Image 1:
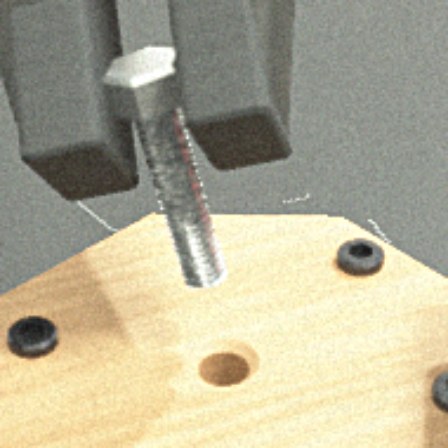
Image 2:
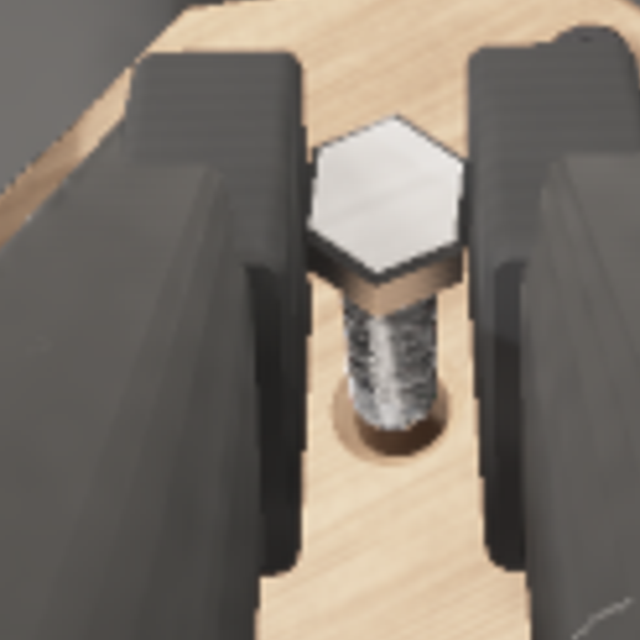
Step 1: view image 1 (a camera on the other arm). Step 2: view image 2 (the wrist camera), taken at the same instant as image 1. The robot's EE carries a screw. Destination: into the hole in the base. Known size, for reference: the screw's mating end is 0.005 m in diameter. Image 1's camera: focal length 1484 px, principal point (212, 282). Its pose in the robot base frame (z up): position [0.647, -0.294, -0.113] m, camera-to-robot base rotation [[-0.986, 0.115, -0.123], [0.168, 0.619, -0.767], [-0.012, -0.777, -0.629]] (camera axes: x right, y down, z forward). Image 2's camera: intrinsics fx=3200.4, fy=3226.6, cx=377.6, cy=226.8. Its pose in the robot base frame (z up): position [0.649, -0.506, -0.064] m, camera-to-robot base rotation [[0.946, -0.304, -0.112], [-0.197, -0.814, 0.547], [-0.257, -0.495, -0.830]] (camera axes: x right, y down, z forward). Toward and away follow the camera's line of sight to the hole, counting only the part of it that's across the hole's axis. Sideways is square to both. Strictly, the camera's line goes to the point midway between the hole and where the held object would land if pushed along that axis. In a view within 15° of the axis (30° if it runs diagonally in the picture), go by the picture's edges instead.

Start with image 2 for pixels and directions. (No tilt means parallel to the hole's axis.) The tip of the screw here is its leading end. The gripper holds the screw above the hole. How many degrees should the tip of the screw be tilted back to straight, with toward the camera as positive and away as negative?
+13°
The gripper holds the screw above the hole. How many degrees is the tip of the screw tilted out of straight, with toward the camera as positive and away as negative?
-13°
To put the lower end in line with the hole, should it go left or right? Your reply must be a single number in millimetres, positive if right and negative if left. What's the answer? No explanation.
-0.2
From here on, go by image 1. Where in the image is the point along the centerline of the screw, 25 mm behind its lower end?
(143, 69)
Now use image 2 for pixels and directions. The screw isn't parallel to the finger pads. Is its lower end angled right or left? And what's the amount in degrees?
0°
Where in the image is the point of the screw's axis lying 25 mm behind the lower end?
(386, 201)
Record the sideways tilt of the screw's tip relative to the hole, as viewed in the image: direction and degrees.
Left, 9°
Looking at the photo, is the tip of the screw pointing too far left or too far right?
It's pointing too far left.
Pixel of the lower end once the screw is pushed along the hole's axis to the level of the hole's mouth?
(431, 457)
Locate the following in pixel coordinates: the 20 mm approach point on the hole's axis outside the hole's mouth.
(301, 229)
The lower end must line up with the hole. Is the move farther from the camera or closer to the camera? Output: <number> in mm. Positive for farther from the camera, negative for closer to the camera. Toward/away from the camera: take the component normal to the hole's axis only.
4.2
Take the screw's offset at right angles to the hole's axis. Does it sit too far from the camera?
No.
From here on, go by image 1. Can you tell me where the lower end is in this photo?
(205, 279)
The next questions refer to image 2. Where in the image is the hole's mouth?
(397, 403)
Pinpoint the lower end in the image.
(392, 387)
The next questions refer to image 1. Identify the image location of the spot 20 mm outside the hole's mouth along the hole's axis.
(222, 214)
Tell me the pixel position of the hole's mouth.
(223, 361)
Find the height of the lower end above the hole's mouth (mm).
8.6 mm
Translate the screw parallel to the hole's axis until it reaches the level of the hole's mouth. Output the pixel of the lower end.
(207, 339)
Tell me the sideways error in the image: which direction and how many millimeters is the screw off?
Left, 1.8 mm
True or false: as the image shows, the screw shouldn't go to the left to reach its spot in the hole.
True
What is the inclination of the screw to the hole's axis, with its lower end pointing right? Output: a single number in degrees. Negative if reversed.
13
